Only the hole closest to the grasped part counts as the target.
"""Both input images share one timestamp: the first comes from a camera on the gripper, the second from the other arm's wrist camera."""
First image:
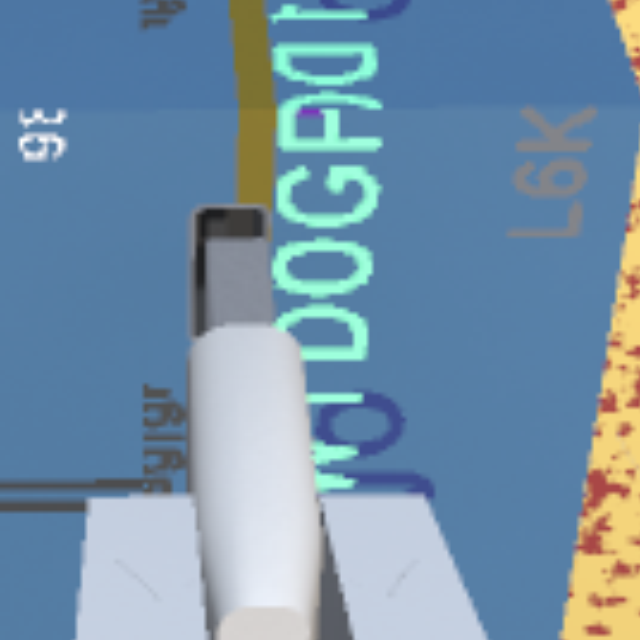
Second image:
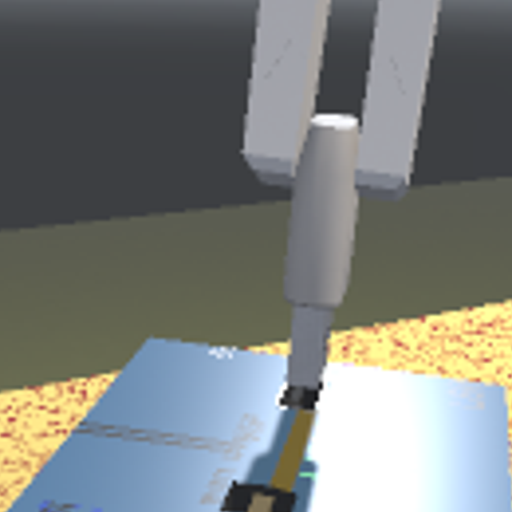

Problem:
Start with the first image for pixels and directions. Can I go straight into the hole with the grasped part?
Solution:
Yes. It's lined up and straight, so slide it straight in.
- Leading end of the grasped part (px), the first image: (234, 299)
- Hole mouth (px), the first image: (228, 275)
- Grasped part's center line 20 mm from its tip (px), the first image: (248, 486)
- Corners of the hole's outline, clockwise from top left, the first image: (195, 209), (266, 208), (260, 339), (193, 339)
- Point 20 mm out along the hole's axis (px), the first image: (242, 456)
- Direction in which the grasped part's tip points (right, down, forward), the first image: [0.00, -0.59, 0.81]
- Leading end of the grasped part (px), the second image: (306, 374)
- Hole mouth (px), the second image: (302, 393)
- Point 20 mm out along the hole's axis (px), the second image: (317, 257)
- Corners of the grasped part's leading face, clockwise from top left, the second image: (296, 358), (327, 363), (317, 390), (284, 385)
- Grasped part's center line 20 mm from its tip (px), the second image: (322, 237)
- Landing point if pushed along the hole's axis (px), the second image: (304, 393)
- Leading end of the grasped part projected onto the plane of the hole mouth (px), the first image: (233, 275)
